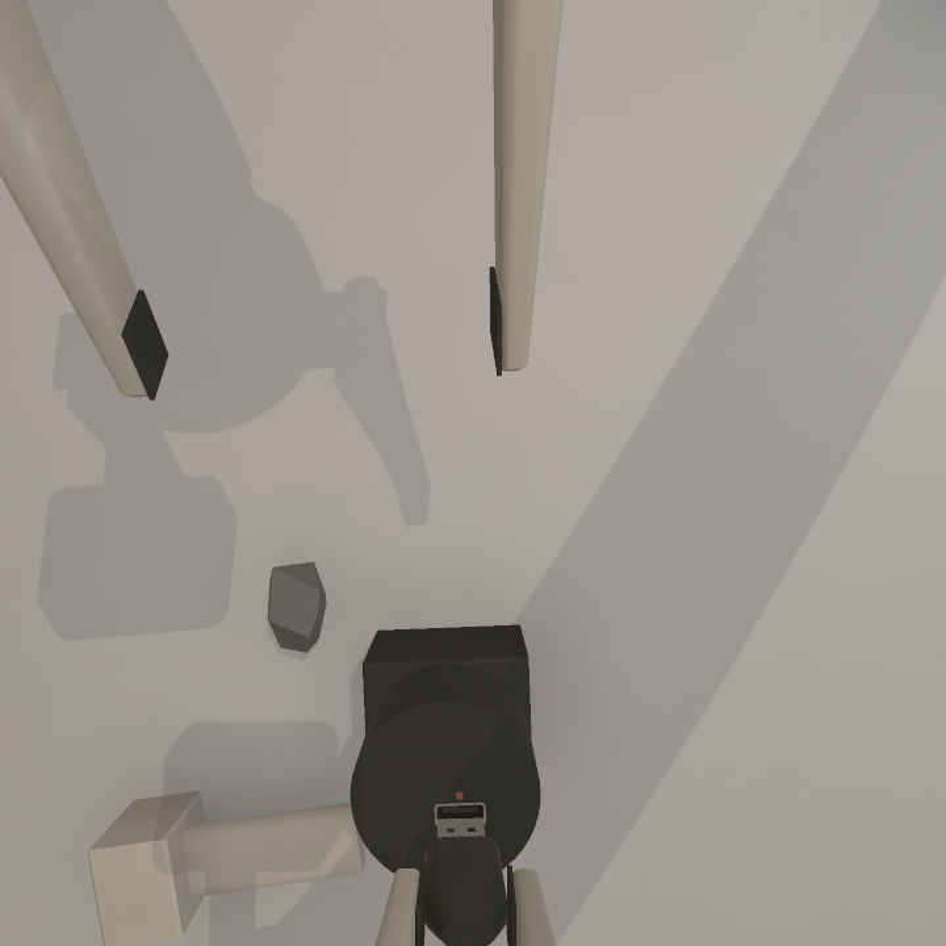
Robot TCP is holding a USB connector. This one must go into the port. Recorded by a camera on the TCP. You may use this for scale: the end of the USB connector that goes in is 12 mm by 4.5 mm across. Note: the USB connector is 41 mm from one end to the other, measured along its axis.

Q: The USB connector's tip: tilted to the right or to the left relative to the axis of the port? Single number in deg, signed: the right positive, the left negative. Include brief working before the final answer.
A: Tip at (460, 826)
30 mm back along its center line: (465, 899)
If it were straight, that would be at (458, 894)
The difference has a component of 7.1 px to the right
At about 4.48 px/mm, that's 7.1 / 4.48 = 1.6 mm
Its back end leans asin(1.6 / 30) = 3° that way, so its tip points to the left
Answer: -3

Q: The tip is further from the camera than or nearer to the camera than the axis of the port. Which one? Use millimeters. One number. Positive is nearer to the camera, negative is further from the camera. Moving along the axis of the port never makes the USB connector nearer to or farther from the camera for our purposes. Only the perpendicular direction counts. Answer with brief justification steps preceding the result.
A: Tip at (460, 826), port at (460, 814)
Gap along the axis ≈ 7.0 mm
Pushed straight in, it lands at (460, 813)
Its miss has a component of 1.5 px nearer to the camera
Scale that way ≈ 3.6 px/mm
Offset = 1.5 / 3.6 = 0.4 mm
Answer: 0.4

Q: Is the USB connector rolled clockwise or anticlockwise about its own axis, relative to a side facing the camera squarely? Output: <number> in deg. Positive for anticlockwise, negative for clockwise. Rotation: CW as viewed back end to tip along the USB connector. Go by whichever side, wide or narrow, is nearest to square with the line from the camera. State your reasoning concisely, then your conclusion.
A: Across its tip, its midline runs from (437, 826) to (483, 825)
Square to the camera, that would run from (437, 828) to (482, 823)
So it's rolled about 5° clockwise
Answer: -5

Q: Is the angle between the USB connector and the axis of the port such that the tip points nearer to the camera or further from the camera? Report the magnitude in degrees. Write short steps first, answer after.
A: If it were straight, the USB connector would be seen about 28° from end-on
It's seen about 30° from end-on
Its back end leans 30 - 28 = 2° further from the camera, so its tip points nearer to the camera
Answer: 2° nearer

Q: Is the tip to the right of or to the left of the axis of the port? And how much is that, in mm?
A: 0.0 mm

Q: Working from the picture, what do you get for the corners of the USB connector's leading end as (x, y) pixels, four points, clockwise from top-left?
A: (437, 818), (483, 817), (482, 833), (437, 834)

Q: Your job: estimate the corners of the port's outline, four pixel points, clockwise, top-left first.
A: (436, 806), (483, 804), (483, 822), (437, 824)

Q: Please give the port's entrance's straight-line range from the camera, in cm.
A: 22.9 cm

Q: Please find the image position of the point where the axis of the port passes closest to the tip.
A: (459, 827)
